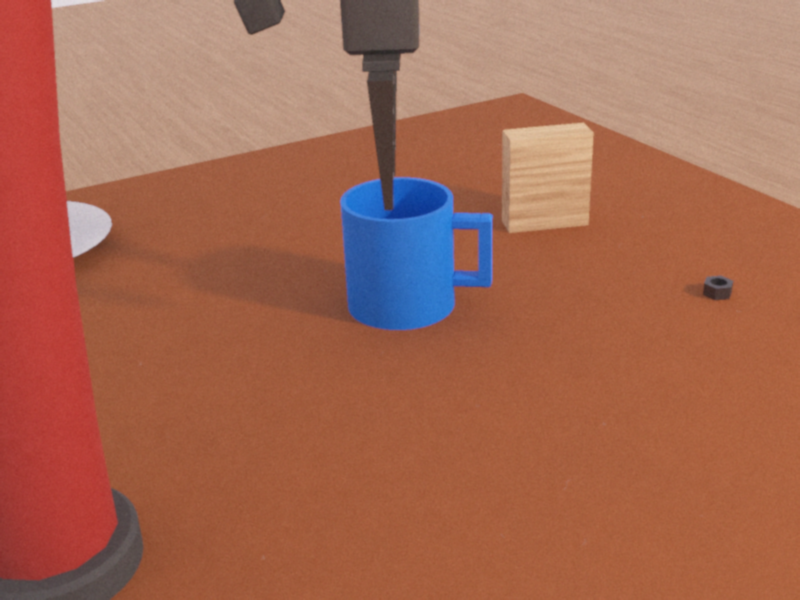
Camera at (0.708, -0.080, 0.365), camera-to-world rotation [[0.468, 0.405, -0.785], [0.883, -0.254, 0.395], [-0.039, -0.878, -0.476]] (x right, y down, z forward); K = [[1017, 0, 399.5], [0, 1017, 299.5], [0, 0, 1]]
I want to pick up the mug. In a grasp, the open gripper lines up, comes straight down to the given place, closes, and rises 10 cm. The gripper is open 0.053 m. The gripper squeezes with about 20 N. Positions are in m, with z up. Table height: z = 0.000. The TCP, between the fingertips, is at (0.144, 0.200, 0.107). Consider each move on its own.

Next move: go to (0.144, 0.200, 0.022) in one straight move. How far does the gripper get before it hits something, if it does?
All the way

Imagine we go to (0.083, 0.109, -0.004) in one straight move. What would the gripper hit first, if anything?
The mug

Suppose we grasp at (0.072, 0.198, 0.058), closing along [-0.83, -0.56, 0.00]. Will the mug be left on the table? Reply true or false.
false

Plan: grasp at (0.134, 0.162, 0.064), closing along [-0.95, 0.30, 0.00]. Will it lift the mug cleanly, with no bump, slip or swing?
No.

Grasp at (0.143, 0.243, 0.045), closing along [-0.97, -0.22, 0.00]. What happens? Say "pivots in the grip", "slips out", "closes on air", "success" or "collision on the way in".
success

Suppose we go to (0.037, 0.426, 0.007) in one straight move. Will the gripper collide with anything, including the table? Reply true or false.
true

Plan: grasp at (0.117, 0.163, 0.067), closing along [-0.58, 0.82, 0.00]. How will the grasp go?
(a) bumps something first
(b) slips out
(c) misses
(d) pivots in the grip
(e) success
a

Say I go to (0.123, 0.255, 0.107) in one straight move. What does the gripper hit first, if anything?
Nothing

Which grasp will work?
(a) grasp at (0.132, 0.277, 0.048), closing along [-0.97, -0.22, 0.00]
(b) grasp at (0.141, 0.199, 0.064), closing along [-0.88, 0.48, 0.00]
(b)

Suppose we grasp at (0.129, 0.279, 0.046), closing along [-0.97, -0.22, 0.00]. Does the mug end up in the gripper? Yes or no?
No

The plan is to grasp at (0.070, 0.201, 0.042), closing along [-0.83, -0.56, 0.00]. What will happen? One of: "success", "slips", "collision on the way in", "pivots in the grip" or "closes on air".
success

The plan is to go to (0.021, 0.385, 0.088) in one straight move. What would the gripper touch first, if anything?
Nothing

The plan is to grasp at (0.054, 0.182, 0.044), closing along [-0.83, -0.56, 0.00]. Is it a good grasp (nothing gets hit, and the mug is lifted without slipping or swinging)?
No
